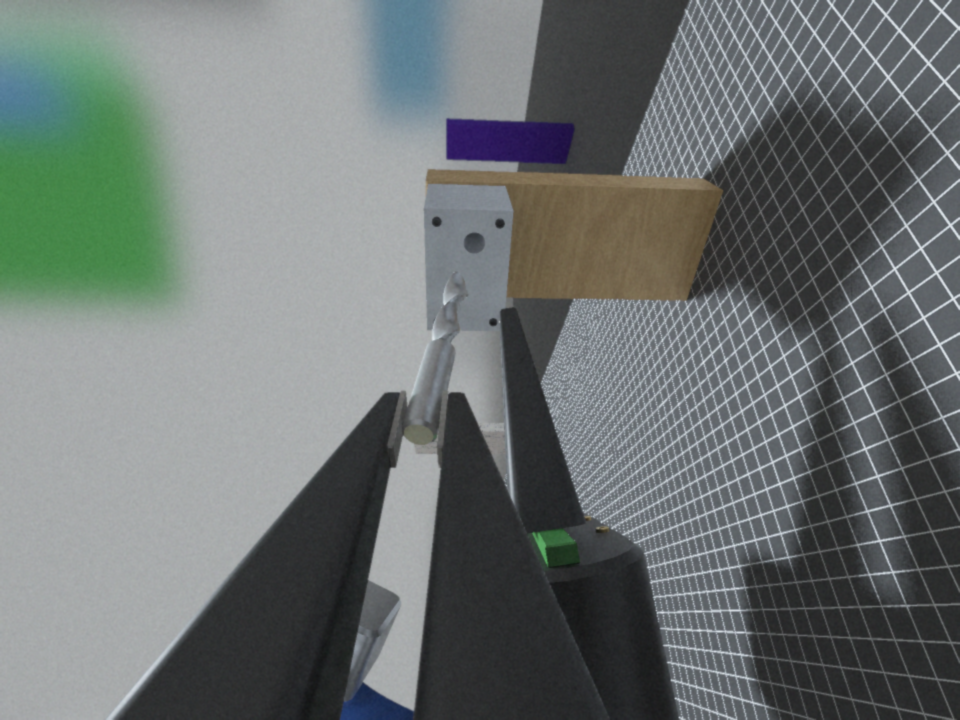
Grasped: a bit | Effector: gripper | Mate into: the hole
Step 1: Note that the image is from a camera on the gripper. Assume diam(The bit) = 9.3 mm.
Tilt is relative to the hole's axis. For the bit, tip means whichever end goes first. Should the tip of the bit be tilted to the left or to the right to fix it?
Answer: The tip should be tilted to the left.
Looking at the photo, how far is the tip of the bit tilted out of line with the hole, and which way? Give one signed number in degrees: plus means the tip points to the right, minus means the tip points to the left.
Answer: 8°
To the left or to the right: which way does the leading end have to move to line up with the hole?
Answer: right
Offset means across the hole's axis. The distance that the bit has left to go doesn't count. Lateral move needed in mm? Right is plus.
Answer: 7.0 mm
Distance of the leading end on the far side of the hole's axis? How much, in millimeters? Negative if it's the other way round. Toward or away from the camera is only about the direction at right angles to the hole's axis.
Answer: 1.0
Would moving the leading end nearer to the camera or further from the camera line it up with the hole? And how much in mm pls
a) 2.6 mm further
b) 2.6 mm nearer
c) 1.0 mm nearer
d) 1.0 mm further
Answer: c
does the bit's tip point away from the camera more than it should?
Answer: no
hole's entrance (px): [474, 243]
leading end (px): [459, 281]
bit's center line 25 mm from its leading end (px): [450, 317]
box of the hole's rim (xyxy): [463, 232, 485, 253]
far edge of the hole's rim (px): [474, 253]
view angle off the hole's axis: 21°
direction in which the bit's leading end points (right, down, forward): [0.09, -0.61, 0.78]
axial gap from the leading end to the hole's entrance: 36.6 mm
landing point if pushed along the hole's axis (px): [458, 246]
